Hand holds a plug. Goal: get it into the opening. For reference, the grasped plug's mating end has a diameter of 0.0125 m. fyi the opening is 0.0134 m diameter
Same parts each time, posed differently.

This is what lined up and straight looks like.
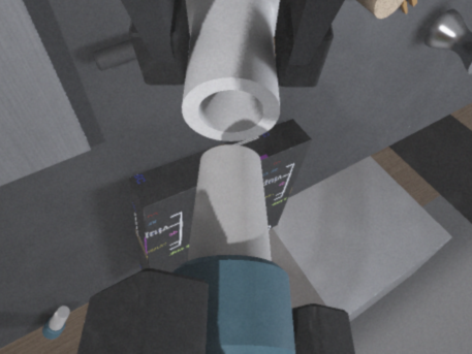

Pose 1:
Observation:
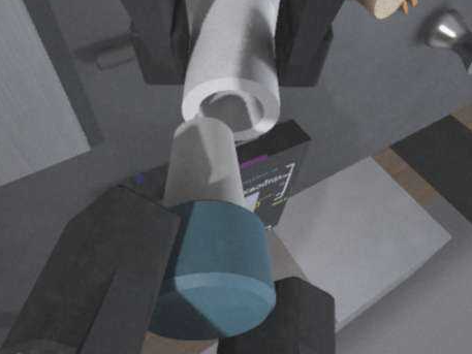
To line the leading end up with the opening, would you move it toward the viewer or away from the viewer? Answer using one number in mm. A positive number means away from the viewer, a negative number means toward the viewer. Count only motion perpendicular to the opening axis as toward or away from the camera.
+1.7
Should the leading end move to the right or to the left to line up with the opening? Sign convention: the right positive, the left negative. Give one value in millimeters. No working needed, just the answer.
+5.1

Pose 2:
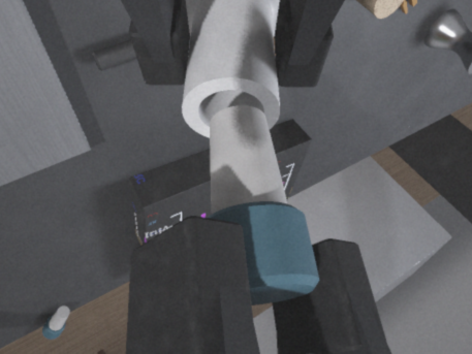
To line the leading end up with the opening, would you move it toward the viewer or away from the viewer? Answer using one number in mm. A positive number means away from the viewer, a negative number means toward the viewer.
+1.5
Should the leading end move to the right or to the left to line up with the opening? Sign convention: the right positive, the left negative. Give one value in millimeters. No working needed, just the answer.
-1.3

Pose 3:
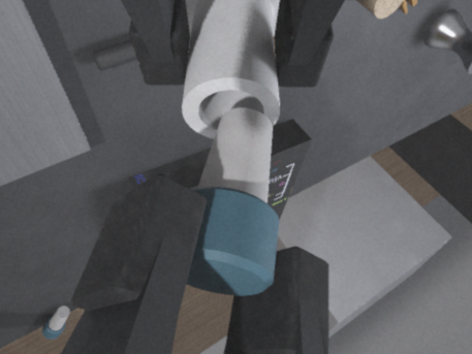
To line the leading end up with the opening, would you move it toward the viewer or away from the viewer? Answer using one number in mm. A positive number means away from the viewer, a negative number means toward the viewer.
-3.0
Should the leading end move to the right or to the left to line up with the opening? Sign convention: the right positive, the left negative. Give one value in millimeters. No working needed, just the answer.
-3.1

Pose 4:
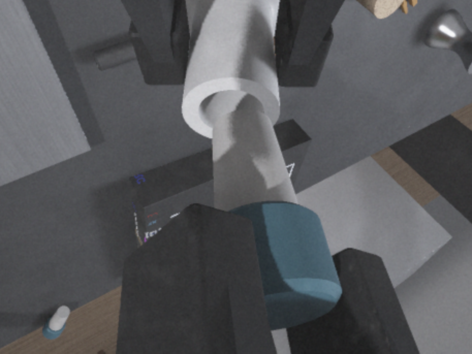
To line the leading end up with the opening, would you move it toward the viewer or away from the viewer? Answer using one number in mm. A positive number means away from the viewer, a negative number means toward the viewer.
+3.9
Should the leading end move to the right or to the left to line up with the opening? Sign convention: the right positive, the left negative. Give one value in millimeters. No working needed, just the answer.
-2.1

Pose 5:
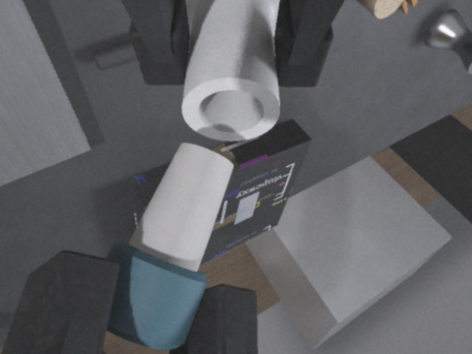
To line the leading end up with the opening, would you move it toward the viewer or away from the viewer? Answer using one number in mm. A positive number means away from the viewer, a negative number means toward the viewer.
-2.3
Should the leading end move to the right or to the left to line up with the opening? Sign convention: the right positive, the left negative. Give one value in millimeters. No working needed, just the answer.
+4.4

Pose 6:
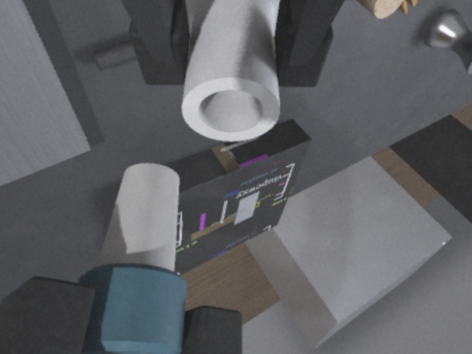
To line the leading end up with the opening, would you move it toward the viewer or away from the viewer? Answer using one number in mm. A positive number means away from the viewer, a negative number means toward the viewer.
-10.9
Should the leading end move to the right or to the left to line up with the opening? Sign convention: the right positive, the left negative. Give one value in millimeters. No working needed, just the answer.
+14.7

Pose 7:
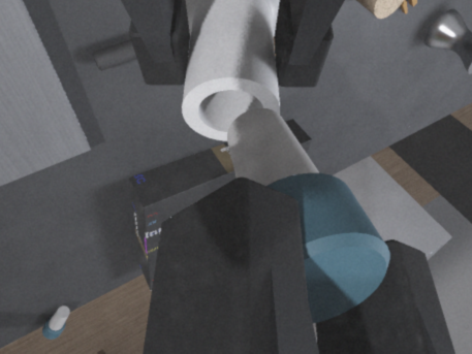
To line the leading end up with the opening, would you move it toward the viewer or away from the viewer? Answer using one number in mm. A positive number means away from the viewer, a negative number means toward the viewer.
+3.1
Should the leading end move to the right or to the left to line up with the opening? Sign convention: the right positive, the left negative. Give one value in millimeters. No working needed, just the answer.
-4.8
